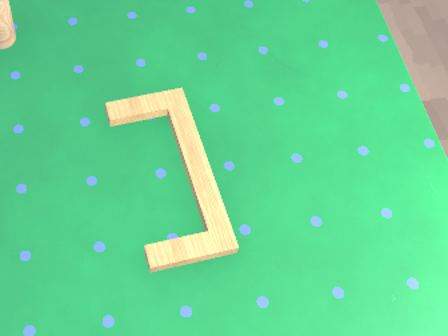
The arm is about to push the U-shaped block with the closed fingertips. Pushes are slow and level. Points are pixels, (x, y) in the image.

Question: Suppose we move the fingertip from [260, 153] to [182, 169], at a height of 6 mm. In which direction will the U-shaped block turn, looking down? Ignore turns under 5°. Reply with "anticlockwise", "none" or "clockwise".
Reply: none
